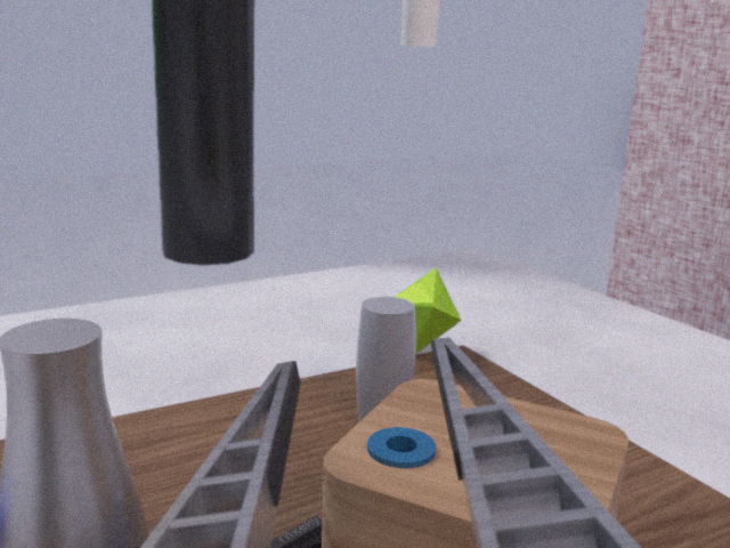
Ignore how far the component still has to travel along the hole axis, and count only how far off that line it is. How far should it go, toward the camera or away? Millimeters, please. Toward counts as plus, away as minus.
+2 mm
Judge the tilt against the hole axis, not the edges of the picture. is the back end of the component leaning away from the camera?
no
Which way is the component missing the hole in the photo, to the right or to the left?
It's missing it to the left.
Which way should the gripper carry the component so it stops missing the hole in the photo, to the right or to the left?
It should carry it to the right.
